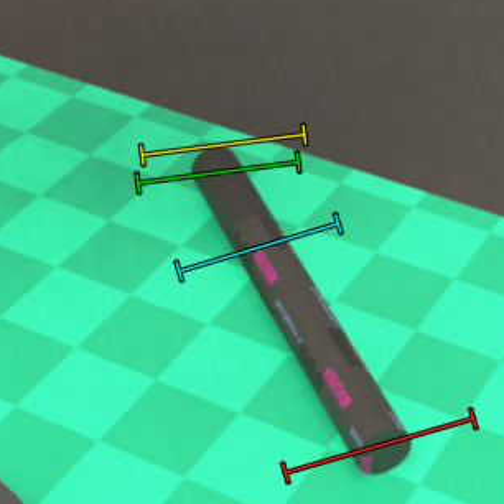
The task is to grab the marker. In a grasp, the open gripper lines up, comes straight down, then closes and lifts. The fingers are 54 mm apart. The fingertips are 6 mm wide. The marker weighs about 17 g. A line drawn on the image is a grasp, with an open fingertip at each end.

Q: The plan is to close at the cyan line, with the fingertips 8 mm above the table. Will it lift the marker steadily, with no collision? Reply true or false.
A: true
